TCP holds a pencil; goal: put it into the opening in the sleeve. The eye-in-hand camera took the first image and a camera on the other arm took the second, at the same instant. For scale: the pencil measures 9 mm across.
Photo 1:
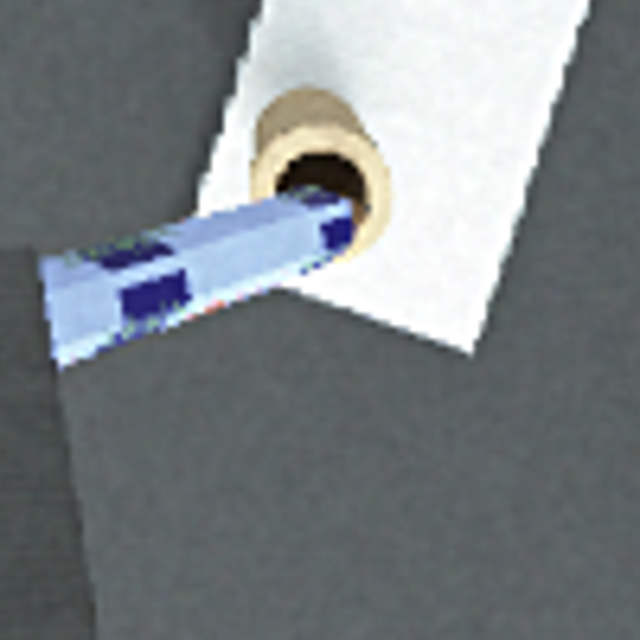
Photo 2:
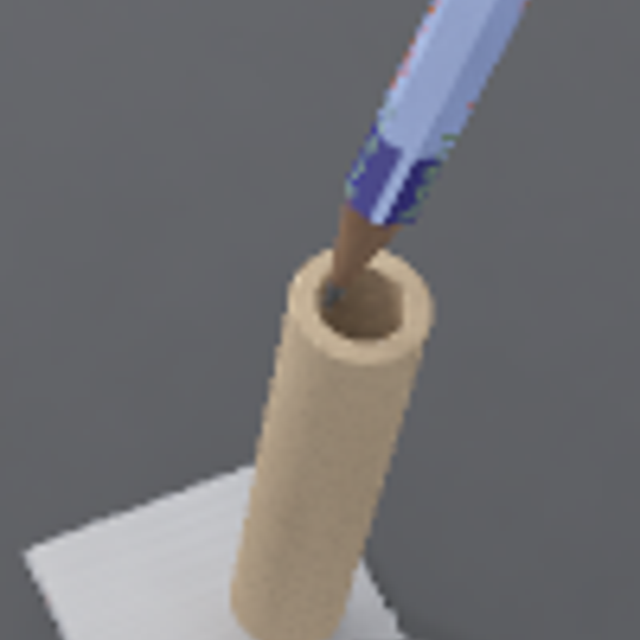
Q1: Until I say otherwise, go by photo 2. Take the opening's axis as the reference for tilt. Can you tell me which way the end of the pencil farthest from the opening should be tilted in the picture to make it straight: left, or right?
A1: Left

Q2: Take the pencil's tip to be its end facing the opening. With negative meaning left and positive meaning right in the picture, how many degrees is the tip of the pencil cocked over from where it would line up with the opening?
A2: -11°

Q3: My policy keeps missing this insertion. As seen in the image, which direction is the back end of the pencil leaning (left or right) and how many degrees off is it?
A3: Right, 11 degrees

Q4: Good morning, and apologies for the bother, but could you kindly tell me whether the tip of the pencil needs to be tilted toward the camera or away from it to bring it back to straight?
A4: Away

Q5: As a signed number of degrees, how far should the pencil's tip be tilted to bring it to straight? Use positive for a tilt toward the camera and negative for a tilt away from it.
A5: -19°

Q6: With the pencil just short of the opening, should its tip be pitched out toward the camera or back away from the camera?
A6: Back away from the camera

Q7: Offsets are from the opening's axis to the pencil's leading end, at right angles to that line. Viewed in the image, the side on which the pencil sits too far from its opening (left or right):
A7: Left

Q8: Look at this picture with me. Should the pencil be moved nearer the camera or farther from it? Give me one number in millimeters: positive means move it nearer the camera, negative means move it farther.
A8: -3.8 mm
